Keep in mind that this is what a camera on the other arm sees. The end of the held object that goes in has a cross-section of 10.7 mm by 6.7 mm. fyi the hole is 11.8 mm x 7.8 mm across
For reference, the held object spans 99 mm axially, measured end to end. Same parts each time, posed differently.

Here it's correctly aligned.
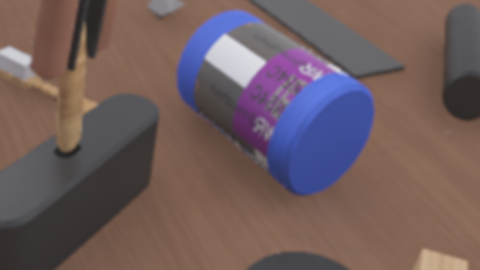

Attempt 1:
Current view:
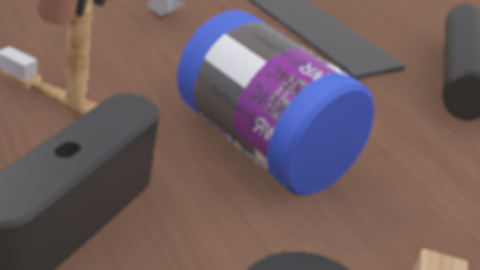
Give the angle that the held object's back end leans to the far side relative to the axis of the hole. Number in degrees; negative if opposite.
0.0
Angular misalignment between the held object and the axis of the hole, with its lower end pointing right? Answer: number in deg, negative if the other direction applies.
0.0
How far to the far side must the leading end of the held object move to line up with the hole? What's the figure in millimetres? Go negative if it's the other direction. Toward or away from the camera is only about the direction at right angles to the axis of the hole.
1.6
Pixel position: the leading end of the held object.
[75, 102]

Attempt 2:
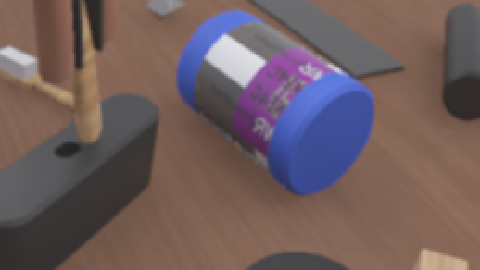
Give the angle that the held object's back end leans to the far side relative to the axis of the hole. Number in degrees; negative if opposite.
-4.4
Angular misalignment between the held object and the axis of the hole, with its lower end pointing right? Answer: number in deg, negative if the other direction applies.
8.9
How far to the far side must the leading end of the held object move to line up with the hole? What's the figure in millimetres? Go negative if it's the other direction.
-6.7
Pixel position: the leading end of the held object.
[91, 138]

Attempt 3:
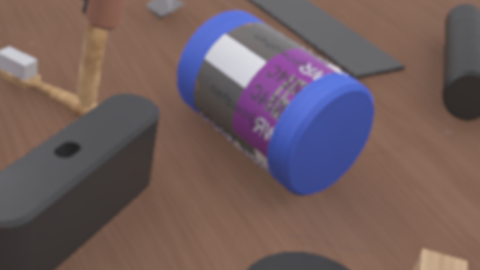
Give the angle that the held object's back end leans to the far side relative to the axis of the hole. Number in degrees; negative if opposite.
3.1
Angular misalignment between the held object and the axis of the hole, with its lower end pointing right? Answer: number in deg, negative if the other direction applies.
-4.5
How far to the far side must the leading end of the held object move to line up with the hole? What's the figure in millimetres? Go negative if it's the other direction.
-1.7
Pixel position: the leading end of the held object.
[84, 103]

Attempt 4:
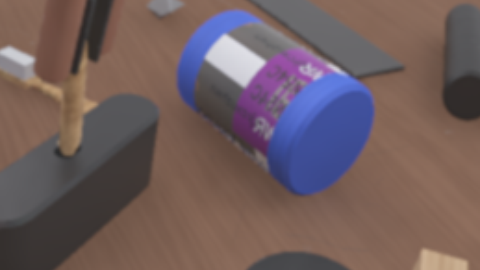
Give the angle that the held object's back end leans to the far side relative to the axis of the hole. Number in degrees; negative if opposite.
-0.3
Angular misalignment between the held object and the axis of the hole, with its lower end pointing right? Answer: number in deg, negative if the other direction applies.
-0.7
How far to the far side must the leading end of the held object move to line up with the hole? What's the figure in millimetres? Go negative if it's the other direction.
2.4
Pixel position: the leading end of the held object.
[69, 150]

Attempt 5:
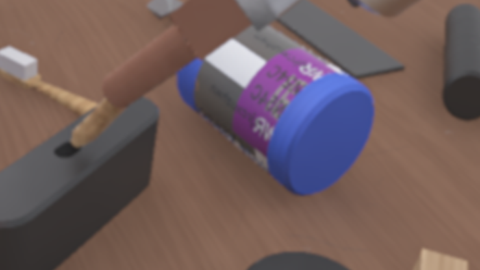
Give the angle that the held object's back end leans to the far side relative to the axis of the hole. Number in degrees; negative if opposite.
-16.5
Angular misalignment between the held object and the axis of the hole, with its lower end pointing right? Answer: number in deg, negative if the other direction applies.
-28.9
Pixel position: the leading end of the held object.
[78, 141]

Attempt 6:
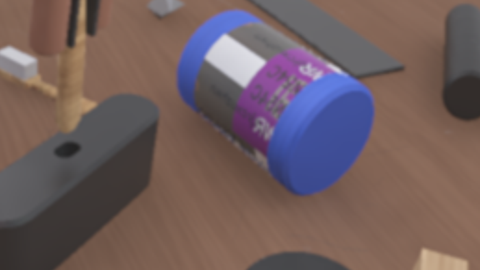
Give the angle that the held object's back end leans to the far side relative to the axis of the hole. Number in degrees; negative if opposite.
0.0
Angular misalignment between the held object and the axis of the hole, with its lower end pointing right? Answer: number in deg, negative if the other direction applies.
0.1
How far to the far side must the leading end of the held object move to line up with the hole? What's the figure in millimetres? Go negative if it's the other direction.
0.1
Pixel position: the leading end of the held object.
[67, 128]
